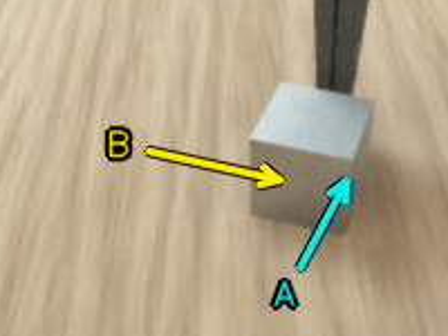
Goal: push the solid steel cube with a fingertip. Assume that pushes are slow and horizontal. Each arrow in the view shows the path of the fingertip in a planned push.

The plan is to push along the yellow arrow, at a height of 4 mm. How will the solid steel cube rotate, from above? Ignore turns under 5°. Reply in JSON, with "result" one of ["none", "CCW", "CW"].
{"result": "none"}
